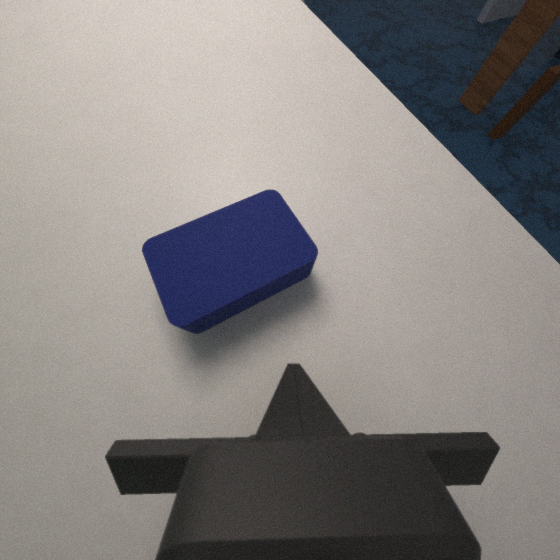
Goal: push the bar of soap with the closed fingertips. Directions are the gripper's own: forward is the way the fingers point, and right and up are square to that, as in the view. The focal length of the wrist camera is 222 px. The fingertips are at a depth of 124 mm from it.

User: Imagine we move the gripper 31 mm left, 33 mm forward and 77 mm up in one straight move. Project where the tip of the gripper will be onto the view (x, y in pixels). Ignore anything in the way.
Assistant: [236, 217]

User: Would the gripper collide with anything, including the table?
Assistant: Yes.
